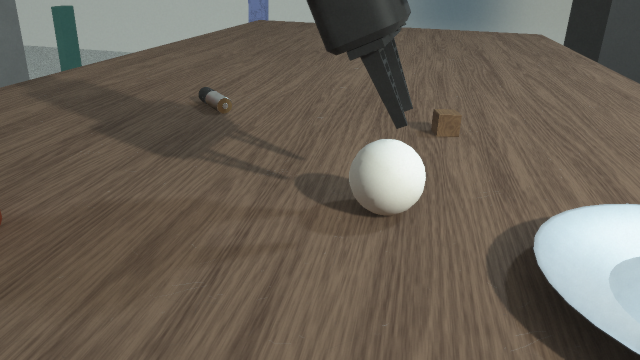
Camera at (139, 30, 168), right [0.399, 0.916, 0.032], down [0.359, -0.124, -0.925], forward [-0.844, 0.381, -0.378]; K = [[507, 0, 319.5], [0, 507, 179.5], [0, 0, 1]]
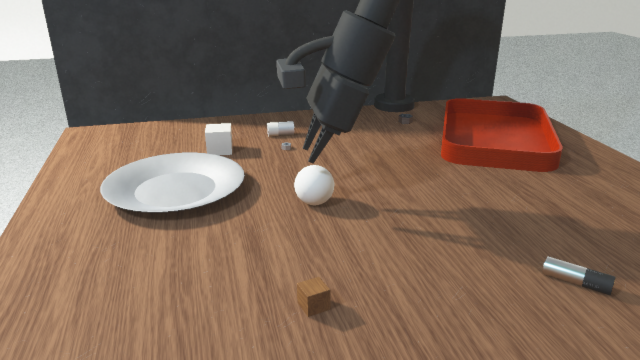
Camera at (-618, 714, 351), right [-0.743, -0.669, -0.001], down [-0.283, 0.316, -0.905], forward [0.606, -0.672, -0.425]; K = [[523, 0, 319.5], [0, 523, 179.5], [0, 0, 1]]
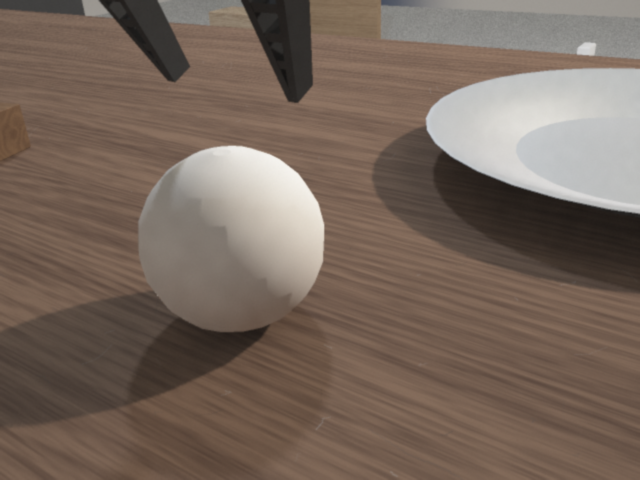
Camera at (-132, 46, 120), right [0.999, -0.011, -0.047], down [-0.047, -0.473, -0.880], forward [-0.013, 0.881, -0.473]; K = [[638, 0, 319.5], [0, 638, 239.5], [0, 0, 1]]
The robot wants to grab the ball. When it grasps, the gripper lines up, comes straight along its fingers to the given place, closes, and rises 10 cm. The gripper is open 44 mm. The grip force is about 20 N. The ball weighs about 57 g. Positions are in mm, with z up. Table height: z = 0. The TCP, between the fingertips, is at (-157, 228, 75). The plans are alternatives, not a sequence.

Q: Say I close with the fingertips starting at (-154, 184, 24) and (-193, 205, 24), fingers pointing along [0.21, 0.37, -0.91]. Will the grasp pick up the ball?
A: No.

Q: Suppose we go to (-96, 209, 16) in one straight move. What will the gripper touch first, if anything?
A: The ball
